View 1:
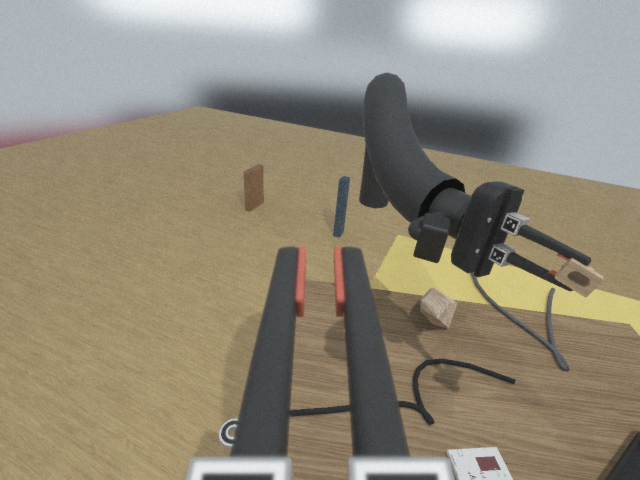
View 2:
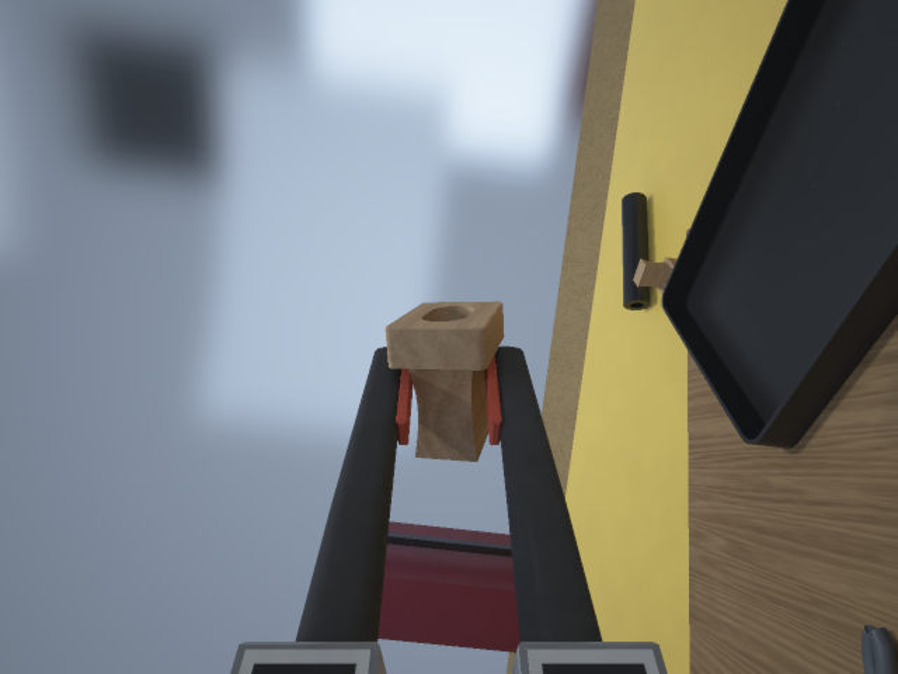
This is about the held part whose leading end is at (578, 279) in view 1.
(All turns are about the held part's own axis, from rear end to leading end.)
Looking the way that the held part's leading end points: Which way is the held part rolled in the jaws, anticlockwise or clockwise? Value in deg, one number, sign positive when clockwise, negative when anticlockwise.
-14
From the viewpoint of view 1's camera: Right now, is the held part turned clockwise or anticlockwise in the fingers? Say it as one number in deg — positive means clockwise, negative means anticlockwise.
+14
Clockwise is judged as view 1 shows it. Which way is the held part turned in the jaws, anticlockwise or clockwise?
Clockwise
